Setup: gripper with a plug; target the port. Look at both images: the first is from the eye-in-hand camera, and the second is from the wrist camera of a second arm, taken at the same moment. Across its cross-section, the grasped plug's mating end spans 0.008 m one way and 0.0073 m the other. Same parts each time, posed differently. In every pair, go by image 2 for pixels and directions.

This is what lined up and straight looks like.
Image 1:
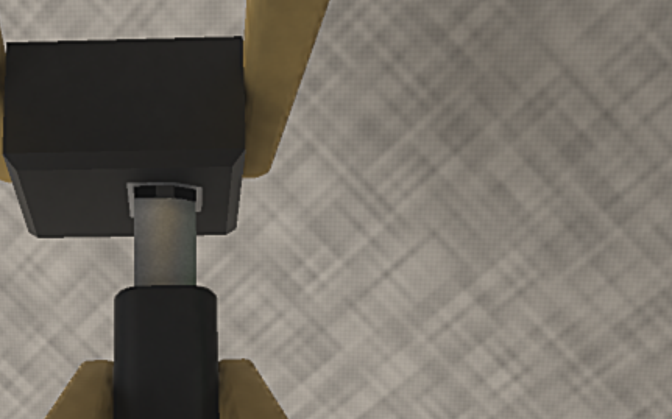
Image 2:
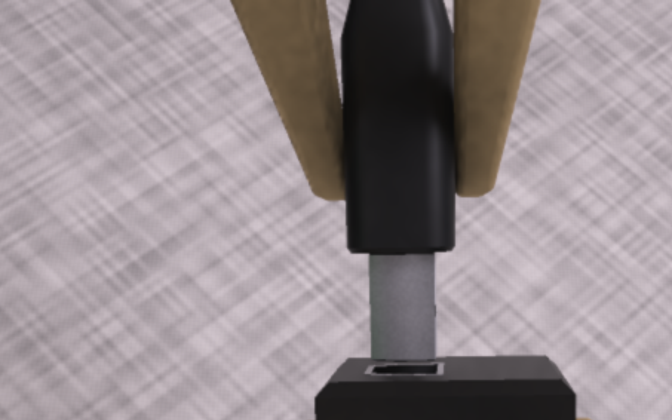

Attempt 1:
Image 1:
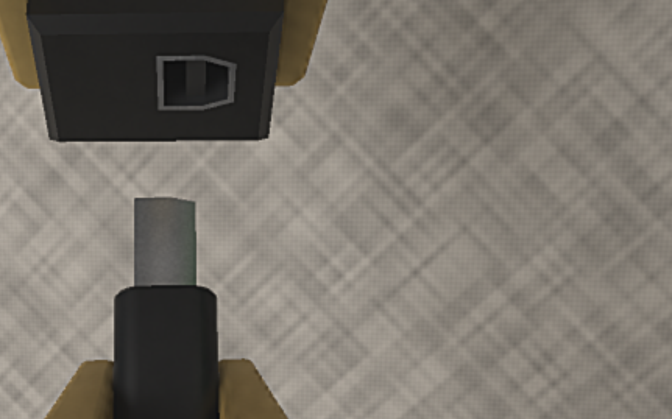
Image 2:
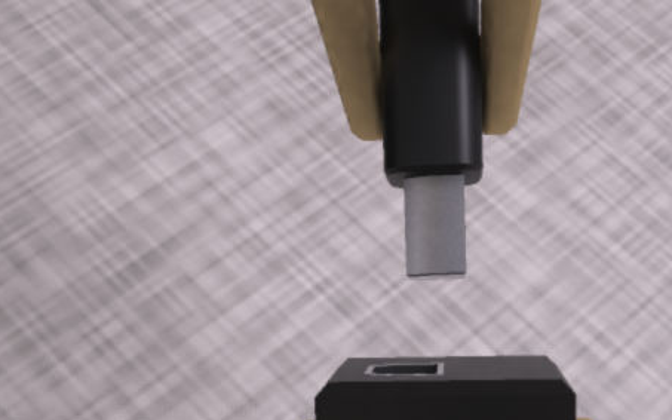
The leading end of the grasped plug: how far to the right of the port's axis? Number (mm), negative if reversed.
+4
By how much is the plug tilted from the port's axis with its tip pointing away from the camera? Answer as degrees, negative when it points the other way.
-7.6
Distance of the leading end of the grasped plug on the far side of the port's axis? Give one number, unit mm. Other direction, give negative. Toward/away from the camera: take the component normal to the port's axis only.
+11
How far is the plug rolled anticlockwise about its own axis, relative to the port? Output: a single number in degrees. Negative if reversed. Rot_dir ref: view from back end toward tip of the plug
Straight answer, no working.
0.0
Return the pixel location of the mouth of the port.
x=405, y=369

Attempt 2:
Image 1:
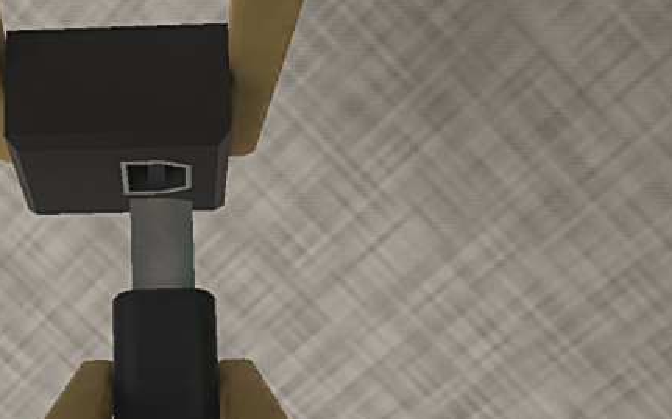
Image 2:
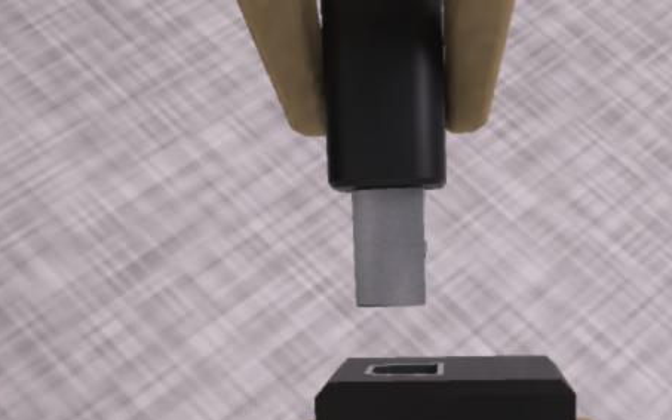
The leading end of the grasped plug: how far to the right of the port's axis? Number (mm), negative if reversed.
-1
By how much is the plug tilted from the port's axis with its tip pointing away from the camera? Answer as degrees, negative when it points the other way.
-1.5
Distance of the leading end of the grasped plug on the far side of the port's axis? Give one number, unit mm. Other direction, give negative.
-8
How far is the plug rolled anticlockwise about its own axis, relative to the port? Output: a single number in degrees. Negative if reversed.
0.0
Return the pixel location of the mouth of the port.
x=405, y=369

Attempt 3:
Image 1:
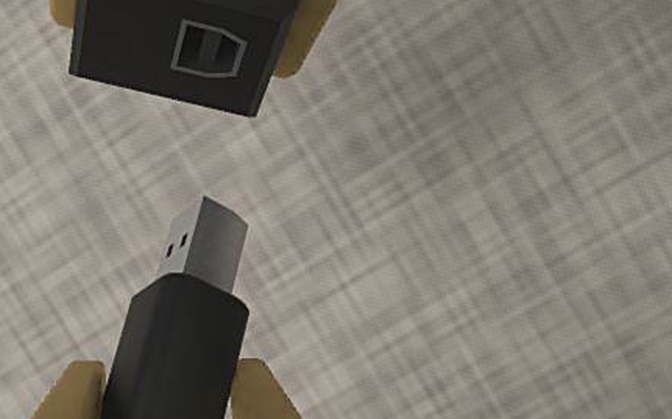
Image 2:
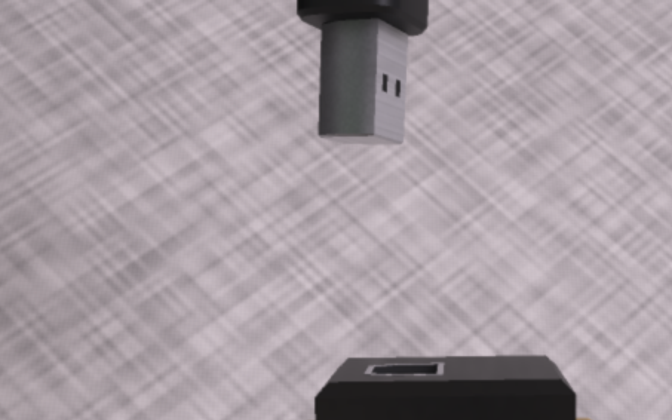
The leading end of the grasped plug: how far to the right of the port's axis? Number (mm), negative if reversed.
-5
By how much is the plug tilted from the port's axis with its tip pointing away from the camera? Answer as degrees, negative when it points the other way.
-2.1
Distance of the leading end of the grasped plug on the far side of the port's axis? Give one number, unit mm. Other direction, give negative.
0
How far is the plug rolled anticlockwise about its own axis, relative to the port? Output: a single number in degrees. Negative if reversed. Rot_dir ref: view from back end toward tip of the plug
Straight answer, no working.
-20.0
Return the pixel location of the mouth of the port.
x=405, y=369

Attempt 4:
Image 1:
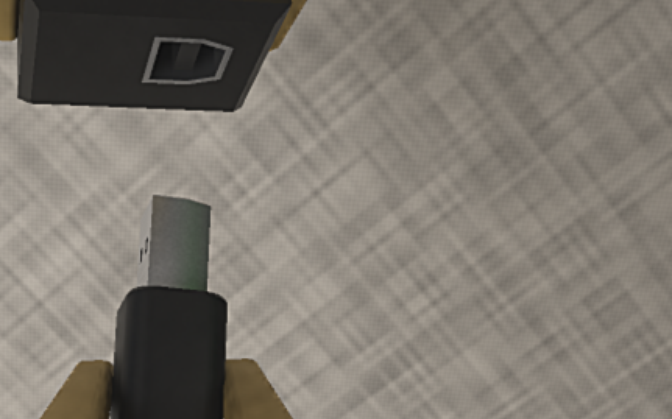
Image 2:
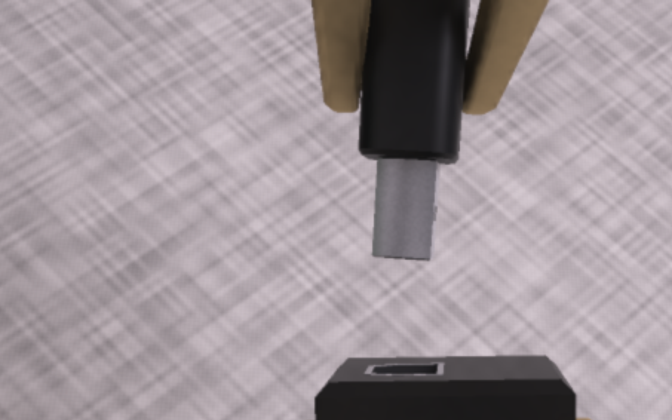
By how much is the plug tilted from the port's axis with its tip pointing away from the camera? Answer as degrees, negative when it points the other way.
-0.5
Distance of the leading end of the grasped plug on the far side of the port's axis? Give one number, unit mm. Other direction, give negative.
+13
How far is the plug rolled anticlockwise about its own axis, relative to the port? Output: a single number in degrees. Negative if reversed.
-1.8
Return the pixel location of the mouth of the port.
x=405, y=369

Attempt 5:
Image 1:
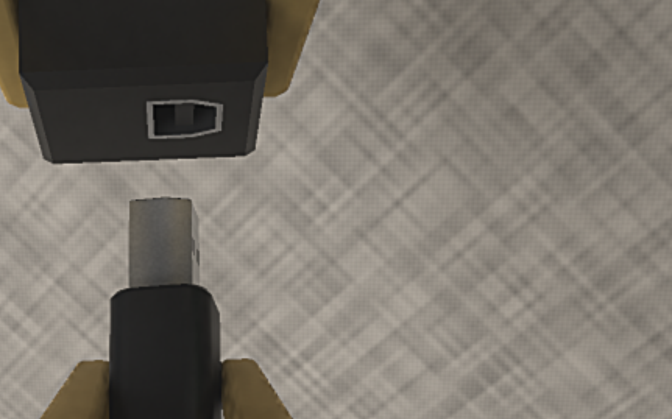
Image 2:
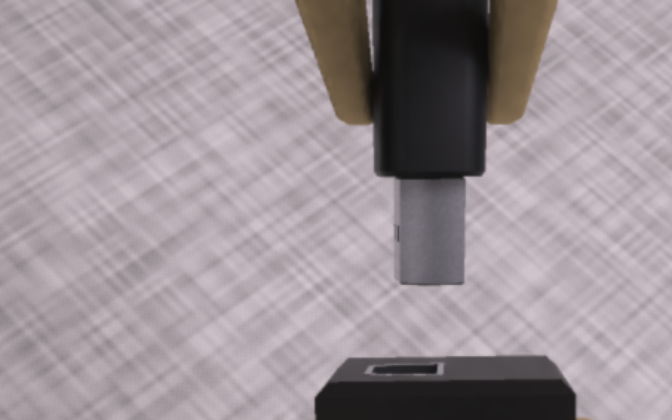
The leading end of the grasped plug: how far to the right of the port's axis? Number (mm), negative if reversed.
+3
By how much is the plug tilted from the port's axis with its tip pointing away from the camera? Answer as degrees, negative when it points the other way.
+2.5
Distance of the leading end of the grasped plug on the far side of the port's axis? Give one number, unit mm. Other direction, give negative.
+5
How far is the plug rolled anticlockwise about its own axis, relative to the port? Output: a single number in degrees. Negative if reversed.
+9.9
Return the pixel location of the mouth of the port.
x=405, y=369
